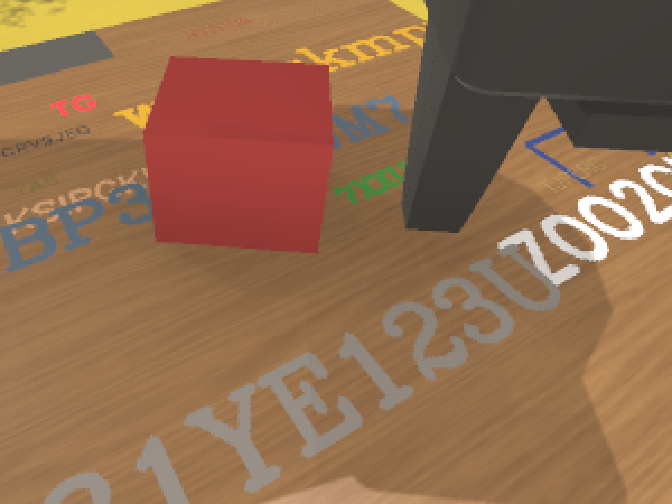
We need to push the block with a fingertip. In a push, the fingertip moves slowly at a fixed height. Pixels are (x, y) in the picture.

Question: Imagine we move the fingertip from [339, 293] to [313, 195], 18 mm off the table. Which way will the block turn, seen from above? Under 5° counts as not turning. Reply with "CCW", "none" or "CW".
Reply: CCW
